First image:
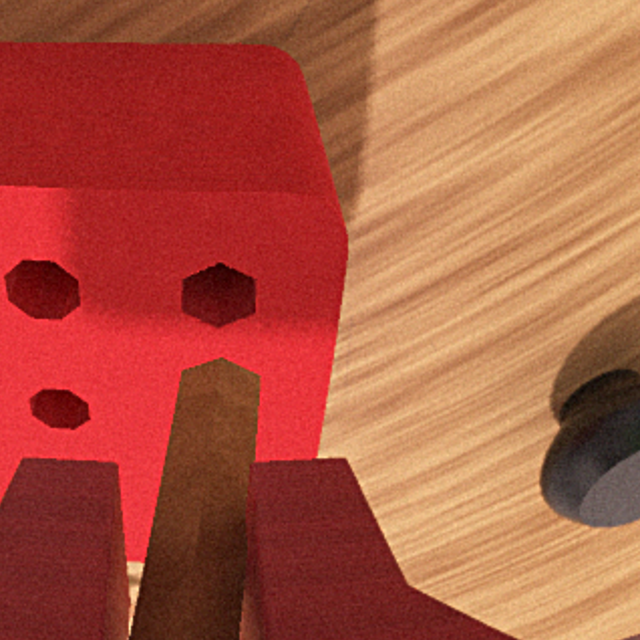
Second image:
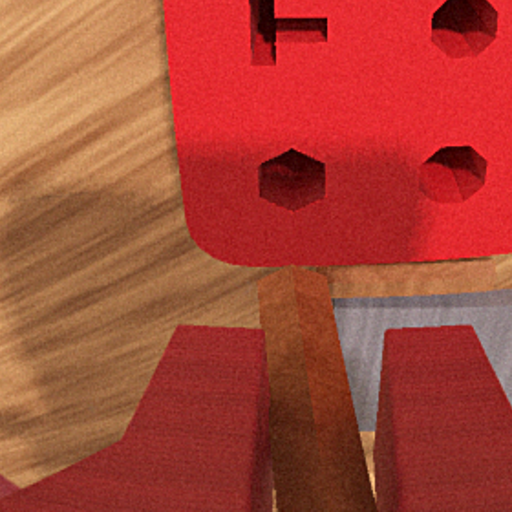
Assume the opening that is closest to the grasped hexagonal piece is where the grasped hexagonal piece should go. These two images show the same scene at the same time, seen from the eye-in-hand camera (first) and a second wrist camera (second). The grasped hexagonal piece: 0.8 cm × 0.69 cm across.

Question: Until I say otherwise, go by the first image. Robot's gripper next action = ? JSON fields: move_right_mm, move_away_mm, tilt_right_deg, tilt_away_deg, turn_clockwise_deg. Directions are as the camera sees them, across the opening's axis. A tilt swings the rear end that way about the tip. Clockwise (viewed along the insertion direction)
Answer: {"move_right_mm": -0.2, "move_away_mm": 2.9, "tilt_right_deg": 5, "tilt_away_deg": 0, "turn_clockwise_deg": 0}
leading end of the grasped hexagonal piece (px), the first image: (221, 387)
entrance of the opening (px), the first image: (219, 297)
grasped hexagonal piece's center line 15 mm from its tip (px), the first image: (202, 523)
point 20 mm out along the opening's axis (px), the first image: (218, 434)
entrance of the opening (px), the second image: (292, 181)
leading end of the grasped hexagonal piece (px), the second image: (292, 291)
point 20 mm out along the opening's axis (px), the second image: (292, 292)
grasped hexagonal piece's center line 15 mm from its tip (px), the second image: (307, 402)
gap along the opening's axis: 17 mm
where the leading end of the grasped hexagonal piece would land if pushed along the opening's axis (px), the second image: (292, 201)
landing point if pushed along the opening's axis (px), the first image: (220, 276)
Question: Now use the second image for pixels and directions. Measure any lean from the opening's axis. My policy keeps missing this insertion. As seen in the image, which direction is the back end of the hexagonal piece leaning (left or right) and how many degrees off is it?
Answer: Right, 5 degrees
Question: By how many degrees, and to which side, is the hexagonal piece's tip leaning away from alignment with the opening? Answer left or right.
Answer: 5 degrees, left
